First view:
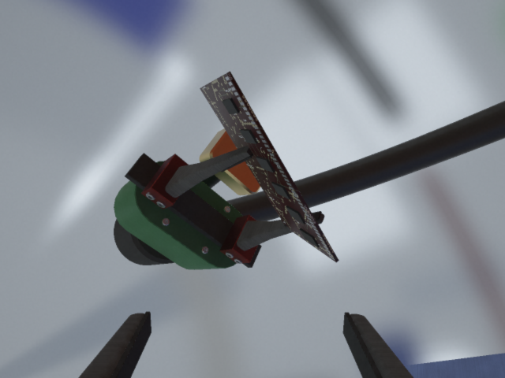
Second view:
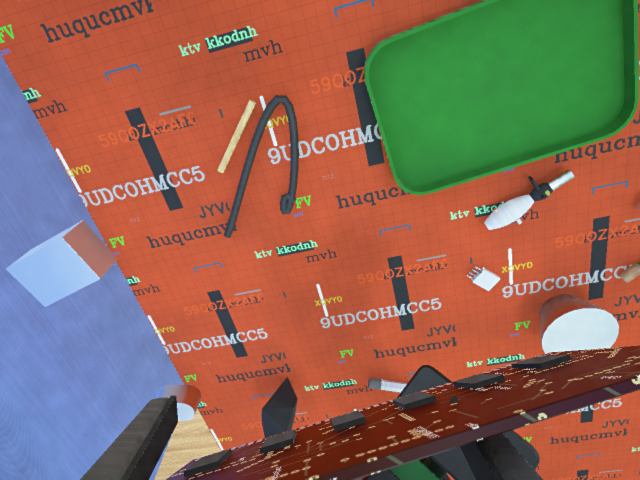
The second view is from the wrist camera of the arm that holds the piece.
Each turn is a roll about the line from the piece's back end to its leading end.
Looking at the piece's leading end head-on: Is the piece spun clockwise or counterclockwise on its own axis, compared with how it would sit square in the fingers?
clockwise
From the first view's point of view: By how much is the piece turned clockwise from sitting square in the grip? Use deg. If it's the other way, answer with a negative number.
16
